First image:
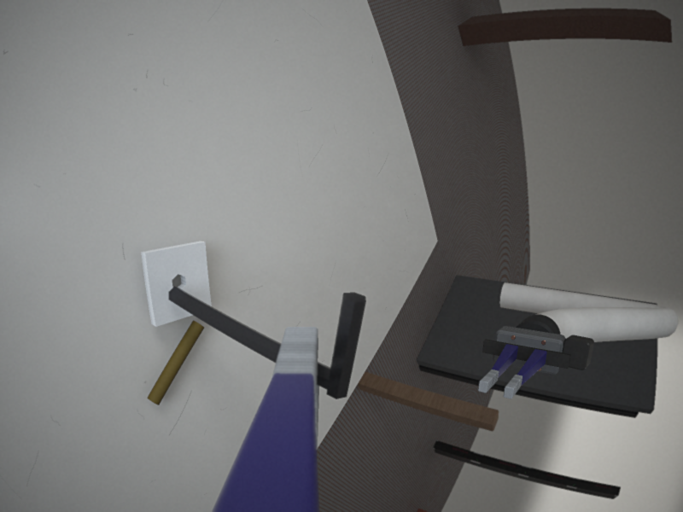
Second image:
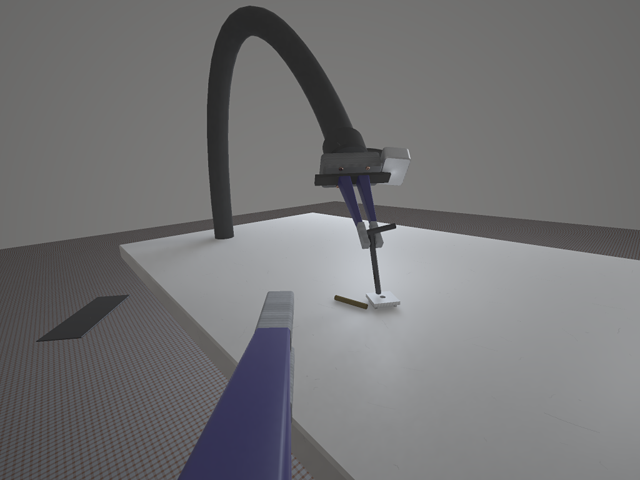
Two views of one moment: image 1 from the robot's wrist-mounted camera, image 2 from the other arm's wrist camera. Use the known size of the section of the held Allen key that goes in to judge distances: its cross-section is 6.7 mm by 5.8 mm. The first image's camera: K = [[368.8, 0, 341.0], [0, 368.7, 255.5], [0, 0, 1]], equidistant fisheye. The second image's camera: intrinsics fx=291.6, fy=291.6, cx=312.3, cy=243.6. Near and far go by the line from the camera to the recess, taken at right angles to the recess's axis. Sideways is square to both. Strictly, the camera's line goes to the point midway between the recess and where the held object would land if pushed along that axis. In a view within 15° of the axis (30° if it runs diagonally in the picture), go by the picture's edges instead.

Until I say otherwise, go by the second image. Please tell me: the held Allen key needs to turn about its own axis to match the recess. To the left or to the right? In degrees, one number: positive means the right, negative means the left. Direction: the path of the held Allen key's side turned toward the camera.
2
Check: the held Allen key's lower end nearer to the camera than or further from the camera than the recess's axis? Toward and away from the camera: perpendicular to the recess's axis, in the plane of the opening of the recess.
further
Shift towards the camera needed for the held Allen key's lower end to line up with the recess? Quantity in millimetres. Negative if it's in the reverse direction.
3.0
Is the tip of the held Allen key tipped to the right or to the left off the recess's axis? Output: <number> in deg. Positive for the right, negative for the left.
8
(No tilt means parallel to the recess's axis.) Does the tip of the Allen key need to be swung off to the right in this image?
No.
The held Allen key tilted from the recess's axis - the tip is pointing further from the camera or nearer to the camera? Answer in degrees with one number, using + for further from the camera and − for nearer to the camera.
10
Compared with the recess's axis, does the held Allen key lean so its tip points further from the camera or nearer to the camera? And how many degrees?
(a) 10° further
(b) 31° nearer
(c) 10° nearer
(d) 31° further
a
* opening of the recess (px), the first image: x=179, y=282
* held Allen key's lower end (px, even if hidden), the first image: x=173, y=293
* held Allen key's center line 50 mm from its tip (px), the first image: x=265, y=346
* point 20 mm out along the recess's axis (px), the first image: x=204, y=291
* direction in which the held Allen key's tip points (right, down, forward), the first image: [-0.85, -0.27, 0.45]
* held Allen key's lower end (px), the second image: x=378, y=293
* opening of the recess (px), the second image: x=382, y=296
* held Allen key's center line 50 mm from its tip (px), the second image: x=373, y=254
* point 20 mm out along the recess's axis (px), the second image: x=383, y=280
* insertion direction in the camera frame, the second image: [0.03, 0.97, 0.26]
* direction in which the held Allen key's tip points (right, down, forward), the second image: [0.20, 0.90, 0.38]
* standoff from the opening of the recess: 2.9 mm
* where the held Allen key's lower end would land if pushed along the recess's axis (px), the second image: x=378, y=295
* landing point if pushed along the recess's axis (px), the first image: x=170, y=292
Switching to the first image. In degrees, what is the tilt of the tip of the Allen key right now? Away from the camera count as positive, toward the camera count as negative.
-11°
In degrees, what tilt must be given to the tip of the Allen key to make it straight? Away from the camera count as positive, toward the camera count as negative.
+11°
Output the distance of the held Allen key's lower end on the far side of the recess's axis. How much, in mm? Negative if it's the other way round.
-2.2
